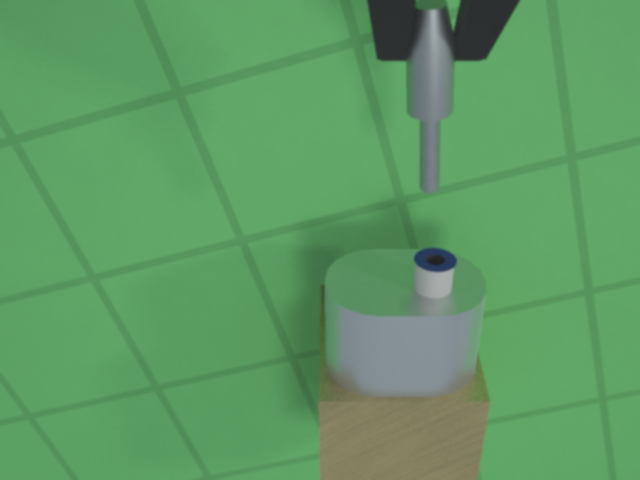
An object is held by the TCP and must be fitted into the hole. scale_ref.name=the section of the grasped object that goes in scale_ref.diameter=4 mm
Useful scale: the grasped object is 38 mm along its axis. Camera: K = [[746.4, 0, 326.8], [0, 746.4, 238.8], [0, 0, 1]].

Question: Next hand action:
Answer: Tilt the object's back end 4 degrees right and 5 degrees away from the camera, pivoting on its tip. Shift the object 2.5 mm right and 5.6 mm away from the camera. Then push it straight in.
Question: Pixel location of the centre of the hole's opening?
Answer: [435, 259]
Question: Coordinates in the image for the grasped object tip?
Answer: [429, 189]
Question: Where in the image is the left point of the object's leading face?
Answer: [422, 189]
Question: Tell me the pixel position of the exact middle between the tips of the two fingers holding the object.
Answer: [429, 50]
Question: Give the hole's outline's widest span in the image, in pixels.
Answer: 20 px
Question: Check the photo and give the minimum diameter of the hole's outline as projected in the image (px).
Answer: 11 px
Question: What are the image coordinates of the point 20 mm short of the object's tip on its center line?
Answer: [430, 100]
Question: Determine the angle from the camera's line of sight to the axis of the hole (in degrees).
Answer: 56 degrees
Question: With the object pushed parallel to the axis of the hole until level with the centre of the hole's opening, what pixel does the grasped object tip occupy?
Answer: [422, 273]
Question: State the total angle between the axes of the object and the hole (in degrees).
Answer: 6 degrees
